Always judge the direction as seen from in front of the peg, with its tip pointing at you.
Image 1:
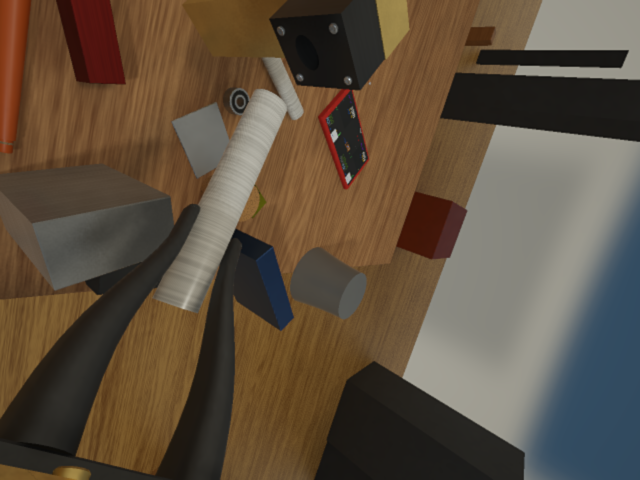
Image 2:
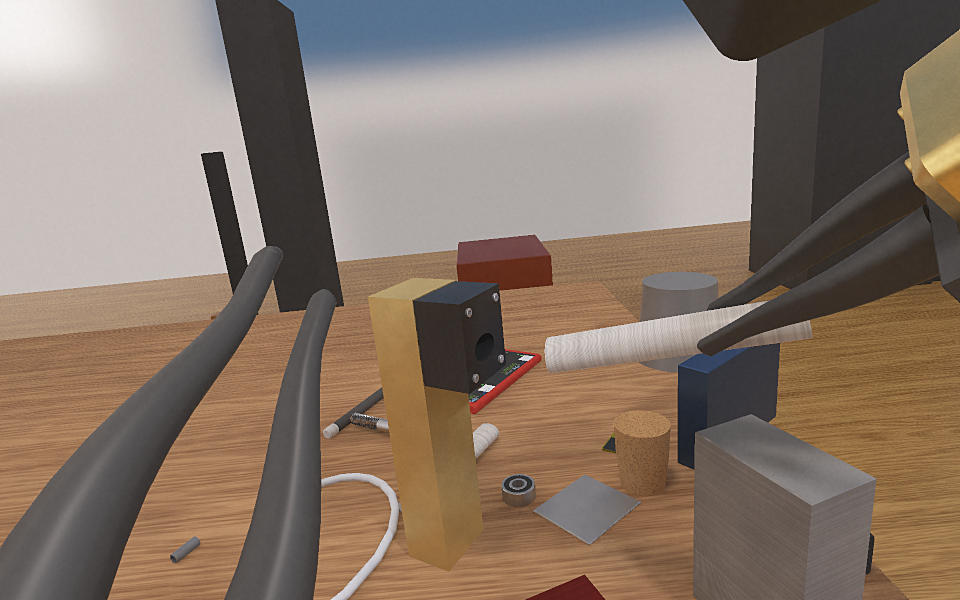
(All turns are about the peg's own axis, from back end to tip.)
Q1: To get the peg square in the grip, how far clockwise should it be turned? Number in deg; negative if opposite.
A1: -22

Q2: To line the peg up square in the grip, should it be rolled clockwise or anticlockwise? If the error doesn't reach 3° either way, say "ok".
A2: anticlockwise
